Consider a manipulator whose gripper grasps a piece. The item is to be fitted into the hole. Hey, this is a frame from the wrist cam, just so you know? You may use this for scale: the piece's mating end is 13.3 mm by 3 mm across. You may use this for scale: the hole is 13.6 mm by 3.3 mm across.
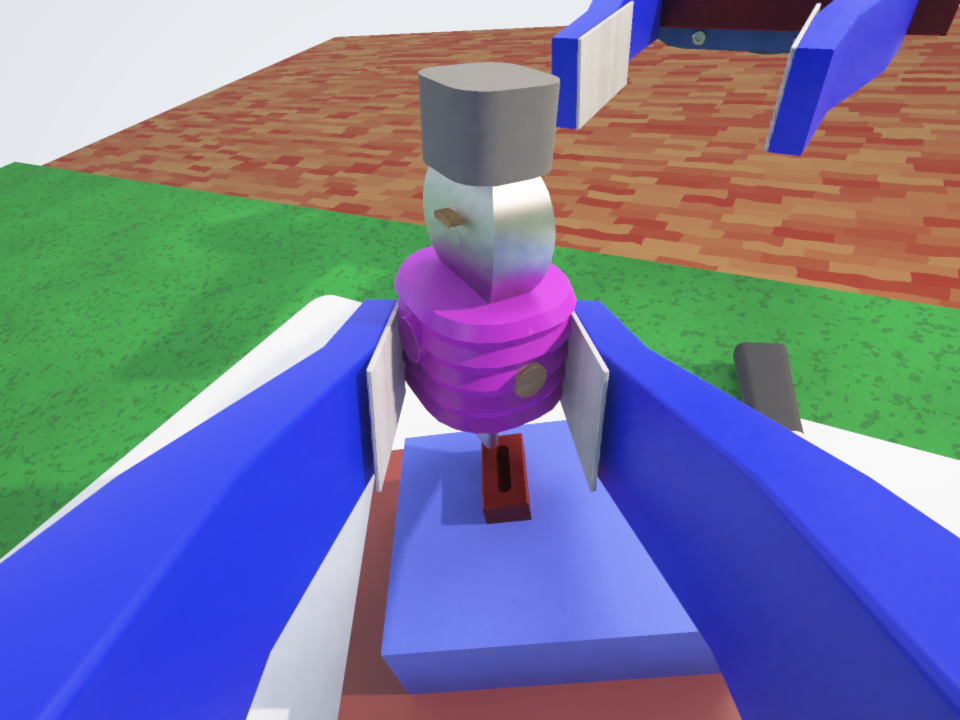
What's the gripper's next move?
Swing the piece's tail end 10° to the left and 3° nearer to the camera, pivoting on its tip. Roll it 30° clockwise, as seen from its tail end. Move the piece 3.4 mm to the right and 8.5 mm nearer to the camera. Then guide it straight in.
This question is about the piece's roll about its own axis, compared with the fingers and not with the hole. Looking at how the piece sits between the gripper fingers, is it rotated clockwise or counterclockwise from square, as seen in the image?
Counterclockwise
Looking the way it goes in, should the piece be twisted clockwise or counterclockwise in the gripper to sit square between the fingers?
It should be twisted clockwise in the gripper.
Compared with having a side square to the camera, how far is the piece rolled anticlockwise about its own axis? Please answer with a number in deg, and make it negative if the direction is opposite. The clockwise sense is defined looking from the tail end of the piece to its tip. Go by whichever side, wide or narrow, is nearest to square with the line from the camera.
31
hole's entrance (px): (503, 467)
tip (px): (480, 431)
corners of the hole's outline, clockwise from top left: (495, 446), (508, 444), (511, 491), (497, 492)
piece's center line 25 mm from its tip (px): (482, 347)
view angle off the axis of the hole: 37°
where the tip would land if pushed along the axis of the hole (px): (483, 443)
